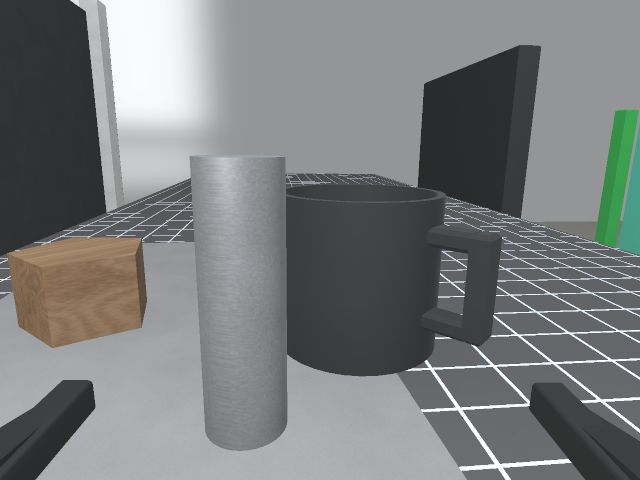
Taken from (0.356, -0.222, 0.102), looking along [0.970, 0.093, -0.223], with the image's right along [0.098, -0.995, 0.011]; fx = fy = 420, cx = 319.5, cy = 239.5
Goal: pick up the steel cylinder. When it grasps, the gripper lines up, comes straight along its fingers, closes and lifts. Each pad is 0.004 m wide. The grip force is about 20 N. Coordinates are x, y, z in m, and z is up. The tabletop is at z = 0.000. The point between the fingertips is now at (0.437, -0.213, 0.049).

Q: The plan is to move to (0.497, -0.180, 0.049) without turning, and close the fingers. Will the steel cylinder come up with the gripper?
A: Yes.
